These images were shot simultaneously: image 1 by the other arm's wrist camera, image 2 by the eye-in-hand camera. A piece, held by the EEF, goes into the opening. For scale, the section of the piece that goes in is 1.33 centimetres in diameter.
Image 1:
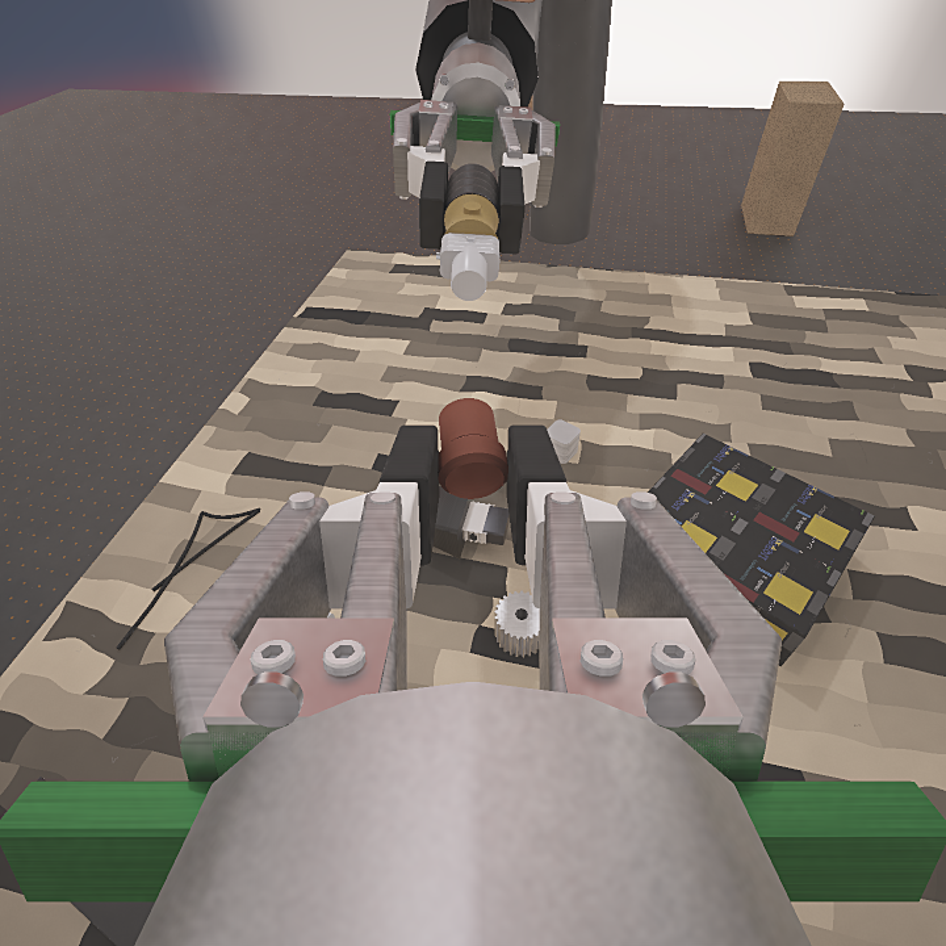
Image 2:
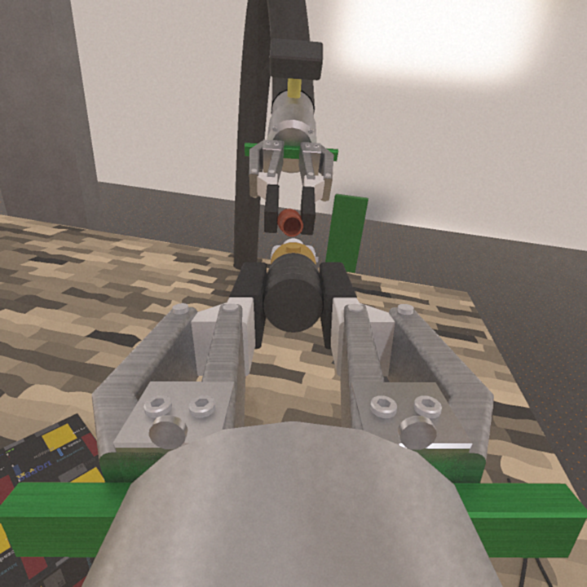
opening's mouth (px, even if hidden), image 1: (466,417)
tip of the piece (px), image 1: (468,286)
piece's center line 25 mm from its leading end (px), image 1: (470,250)
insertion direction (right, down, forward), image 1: [0.10, 0.77, -0.63]
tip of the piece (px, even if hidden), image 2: (293,249)
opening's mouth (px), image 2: (292,226)
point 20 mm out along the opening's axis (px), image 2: (295,232)
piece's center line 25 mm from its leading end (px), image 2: (293,262)
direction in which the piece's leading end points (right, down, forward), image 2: [0.00, -0.38, 0.92]
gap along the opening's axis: 66.4 mm
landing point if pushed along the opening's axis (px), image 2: (282,225)
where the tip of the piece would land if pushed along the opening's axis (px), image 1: (490,414)
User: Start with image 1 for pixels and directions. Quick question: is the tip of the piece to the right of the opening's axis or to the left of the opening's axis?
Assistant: right
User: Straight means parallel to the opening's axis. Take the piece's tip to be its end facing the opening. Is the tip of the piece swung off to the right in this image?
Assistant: No.
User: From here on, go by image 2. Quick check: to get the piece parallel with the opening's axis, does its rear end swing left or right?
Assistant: right
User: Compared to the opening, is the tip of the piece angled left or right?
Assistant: Right.
